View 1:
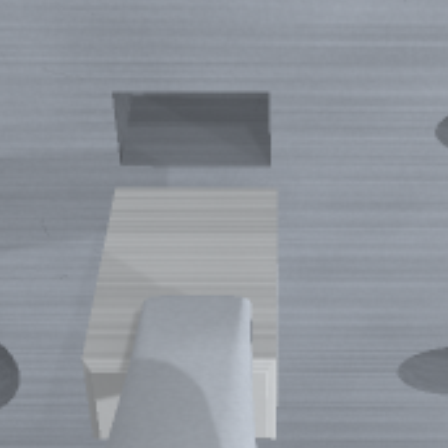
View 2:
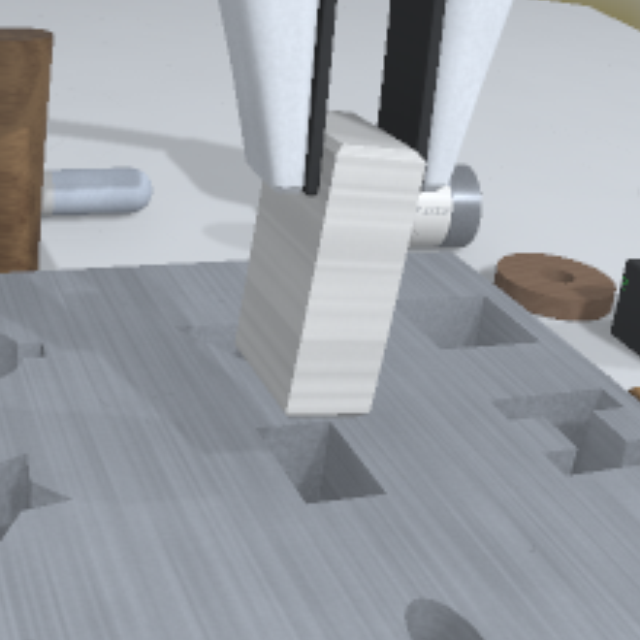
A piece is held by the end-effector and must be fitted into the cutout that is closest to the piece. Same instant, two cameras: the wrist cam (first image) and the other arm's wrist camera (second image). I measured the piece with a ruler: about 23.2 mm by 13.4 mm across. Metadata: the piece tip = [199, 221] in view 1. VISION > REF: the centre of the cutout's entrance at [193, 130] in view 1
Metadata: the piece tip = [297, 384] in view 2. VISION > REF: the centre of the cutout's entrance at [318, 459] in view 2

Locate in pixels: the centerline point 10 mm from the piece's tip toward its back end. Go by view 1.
[195, 261]
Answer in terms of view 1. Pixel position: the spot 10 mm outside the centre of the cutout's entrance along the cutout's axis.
[189, 169]
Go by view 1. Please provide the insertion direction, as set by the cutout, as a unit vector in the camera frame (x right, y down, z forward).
[-0.01, -0.71, 0.71]
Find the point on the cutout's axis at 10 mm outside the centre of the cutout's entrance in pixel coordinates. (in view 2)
[326, 405]
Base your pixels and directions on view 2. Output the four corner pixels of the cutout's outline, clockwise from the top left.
[255, 427], [330, 420], [386, 493], [305, 504]
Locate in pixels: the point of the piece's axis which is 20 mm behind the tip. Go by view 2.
[322, 262]
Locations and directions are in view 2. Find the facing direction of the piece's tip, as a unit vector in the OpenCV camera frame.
[-0.13, 0.89, 0.44]
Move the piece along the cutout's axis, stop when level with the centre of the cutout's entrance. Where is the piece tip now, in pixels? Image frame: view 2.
[287, 467]
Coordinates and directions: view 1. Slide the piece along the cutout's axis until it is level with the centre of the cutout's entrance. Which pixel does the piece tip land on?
[203, 161]
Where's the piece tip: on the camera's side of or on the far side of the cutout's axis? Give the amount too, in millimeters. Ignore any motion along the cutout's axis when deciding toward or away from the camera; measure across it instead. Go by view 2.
4 mm to the camera's side
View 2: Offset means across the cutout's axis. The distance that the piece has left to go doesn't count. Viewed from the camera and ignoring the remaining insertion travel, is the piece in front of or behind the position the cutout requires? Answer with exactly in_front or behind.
in_front
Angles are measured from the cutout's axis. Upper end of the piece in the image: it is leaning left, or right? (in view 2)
right
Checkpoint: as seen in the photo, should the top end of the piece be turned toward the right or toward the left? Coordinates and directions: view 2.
left
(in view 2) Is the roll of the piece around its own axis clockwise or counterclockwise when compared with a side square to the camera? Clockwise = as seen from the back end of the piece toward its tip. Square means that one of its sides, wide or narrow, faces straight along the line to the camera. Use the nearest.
Counterclockwise
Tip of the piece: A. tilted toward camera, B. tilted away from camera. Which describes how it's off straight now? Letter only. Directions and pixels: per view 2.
A
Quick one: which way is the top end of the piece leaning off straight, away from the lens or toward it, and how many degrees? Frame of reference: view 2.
Away from the lens, 2.0°
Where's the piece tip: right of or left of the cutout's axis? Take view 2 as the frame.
Left
